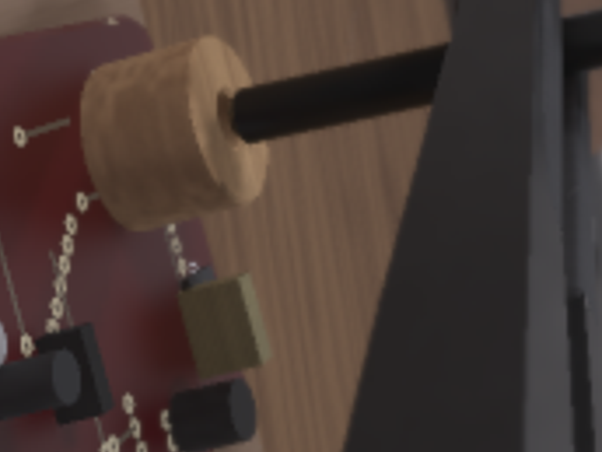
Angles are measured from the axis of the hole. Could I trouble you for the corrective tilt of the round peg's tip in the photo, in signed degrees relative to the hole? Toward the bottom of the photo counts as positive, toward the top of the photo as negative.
+3°
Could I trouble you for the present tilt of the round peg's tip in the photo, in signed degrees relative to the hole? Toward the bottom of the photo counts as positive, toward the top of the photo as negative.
-3°
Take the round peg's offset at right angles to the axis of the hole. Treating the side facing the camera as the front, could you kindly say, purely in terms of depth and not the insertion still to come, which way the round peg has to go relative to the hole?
Toward the back
